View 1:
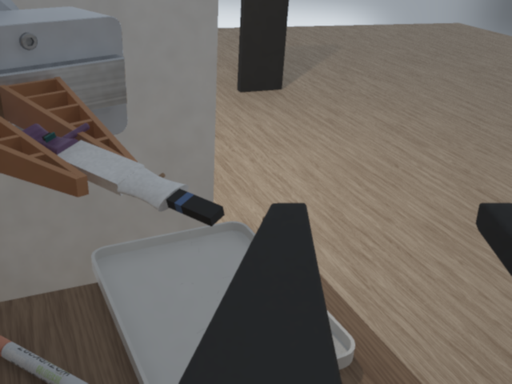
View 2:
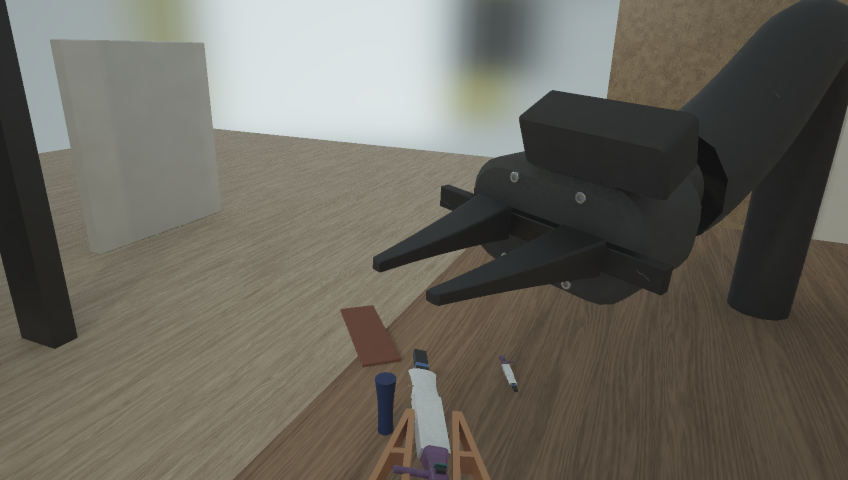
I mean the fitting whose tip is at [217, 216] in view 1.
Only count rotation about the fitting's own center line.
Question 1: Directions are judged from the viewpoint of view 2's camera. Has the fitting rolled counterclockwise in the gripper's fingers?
no
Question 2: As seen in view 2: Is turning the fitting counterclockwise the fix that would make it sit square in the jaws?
yes
